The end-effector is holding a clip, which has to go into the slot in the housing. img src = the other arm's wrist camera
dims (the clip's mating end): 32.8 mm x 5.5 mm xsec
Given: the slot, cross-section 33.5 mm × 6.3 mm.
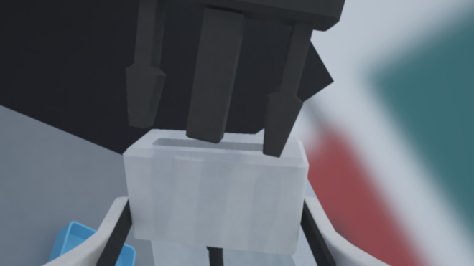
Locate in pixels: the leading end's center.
[204, 138]
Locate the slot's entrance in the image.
[215, 144]
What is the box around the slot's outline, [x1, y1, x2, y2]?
[150, 137, 280, 152]
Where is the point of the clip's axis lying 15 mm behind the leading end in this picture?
[218, 57]
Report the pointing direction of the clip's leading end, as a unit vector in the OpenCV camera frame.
[-0.18, 0.93, 0.33]
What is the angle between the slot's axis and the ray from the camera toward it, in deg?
71 degrees
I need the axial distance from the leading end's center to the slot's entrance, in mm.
8 mm
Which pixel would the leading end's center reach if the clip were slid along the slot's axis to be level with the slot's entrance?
[205, 174]
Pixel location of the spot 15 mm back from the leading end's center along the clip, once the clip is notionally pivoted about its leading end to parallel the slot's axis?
[204, 56]
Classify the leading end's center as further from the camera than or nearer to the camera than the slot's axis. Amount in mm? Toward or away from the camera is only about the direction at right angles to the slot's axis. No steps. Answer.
Nearer, 19 mm
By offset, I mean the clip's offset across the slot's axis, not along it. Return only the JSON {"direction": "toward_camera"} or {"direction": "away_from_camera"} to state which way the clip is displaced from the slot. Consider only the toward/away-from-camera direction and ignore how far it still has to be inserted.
{"direction": "toward_camera"}
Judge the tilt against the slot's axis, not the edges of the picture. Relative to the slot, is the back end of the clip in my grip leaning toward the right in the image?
Yes
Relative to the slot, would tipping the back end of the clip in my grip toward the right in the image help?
No
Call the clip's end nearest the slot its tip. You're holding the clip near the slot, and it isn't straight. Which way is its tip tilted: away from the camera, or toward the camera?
toward
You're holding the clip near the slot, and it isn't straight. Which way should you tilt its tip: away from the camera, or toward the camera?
away
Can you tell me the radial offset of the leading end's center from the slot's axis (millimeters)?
20 mm
